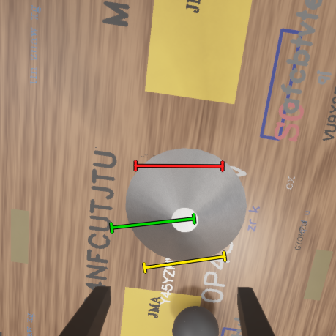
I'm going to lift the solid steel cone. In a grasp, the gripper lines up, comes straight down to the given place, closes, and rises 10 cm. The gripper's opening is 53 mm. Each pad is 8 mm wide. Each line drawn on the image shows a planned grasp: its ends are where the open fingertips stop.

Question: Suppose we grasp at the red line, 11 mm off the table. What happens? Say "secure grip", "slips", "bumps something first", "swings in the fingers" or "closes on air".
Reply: closes on air
